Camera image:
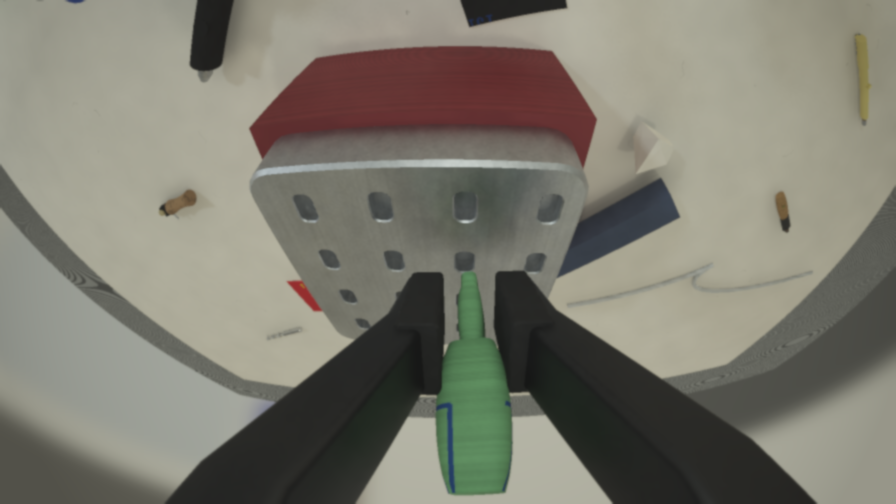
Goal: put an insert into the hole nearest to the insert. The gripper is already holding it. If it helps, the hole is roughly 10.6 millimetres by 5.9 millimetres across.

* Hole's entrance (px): (464, 262)
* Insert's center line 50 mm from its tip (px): (476, 453)
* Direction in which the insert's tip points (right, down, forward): [0.00, -0.72, 0.70]
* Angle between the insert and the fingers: 29 degrees
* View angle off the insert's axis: 51 degrees
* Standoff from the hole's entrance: 8 mm
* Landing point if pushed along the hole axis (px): (470, 259)
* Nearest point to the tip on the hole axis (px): (464, 284)
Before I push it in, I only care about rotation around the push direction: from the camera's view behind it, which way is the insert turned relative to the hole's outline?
Counterclockwise
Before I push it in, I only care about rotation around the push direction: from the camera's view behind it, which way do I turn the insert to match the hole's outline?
Clockwise
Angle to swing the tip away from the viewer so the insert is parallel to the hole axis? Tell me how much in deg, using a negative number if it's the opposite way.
-6
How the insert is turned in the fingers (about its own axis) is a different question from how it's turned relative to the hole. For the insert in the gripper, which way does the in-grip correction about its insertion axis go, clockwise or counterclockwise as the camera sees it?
clockwise
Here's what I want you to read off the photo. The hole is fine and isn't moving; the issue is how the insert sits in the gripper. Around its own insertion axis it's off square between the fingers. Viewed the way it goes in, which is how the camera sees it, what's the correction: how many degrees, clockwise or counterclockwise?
9 degrees clockwise
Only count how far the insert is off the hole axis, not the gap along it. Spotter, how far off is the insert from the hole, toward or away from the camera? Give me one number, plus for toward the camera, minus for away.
+2 mm
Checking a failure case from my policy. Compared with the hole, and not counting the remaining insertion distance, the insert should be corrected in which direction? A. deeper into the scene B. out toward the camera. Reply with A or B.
A
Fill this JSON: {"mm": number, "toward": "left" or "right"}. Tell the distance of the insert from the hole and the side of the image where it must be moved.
{"mm": 2, "toward": "left"}
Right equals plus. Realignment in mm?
-2 mm
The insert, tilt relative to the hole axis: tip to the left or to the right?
Left
